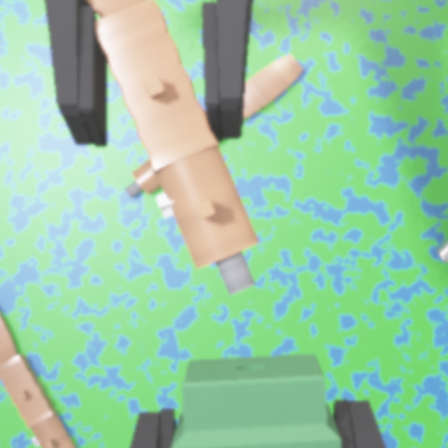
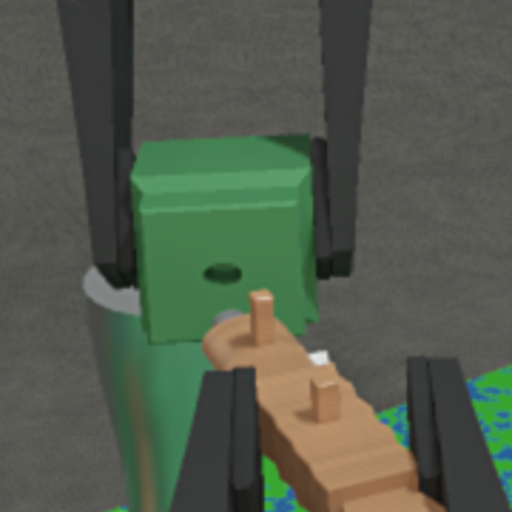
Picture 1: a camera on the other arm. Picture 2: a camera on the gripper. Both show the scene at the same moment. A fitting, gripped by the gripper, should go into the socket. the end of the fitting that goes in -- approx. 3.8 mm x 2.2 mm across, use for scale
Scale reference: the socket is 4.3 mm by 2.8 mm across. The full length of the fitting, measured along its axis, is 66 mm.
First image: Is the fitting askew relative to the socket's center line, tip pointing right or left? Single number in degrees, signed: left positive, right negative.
-21
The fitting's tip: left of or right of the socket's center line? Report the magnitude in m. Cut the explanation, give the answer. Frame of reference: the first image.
left, 0.001 m
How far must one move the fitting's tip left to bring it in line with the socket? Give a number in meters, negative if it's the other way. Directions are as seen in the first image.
-0.001
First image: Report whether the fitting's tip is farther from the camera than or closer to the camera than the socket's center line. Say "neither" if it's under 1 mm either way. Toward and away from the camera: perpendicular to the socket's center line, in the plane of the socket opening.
farther
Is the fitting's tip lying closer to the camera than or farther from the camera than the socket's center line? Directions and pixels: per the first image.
farther
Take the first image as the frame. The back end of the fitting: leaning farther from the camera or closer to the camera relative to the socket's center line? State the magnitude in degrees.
farther, 4°
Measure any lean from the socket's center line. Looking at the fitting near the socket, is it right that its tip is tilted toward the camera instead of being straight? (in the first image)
Yes
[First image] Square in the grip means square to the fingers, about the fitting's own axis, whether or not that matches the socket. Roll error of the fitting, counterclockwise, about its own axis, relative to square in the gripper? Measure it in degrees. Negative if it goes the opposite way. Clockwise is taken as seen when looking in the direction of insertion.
-1
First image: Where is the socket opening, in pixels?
(253, 367)
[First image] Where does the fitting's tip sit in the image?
(242, 290)
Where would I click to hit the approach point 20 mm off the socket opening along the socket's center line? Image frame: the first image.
(246, 213)
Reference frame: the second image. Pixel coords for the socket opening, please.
(222, 274)
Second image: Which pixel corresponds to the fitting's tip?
(228, 319)
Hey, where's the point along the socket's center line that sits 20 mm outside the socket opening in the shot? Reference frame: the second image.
(213, 346)
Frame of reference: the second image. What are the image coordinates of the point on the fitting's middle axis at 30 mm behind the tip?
(334, 453)
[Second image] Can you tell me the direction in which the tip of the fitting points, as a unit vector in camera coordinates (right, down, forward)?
[-0.40, -0.24, 0.88]
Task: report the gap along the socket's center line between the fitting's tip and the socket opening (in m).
0.010 m
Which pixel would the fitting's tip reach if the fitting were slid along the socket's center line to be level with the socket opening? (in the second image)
(231, 285)
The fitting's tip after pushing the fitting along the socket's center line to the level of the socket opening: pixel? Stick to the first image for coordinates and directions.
(245, 365)
